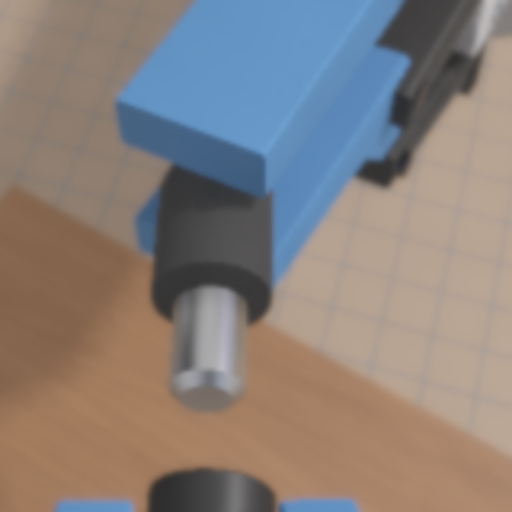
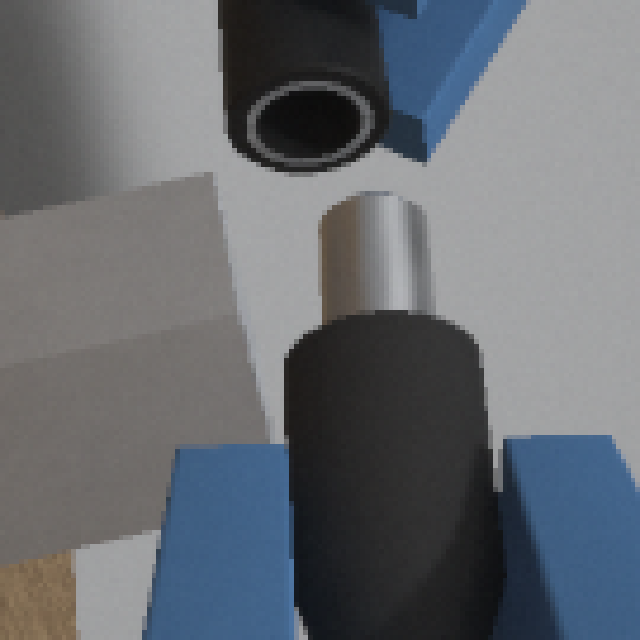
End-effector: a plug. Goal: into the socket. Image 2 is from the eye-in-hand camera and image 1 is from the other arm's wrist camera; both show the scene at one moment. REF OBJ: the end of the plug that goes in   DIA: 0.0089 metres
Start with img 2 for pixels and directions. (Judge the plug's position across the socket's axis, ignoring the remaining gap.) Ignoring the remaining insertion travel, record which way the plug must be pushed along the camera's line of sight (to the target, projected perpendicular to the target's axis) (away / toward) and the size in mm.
Toward, 1.3 mm

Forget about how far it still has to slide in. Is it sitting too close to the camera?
No

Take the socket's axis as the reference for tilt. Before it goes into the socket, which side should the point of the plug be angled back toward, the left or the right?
It should be angled back toward the left.

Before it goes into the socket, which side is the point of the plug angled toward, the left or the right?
It's angled toward the right.

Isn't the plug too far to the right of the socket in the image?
Yes

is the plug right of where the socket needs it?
yes
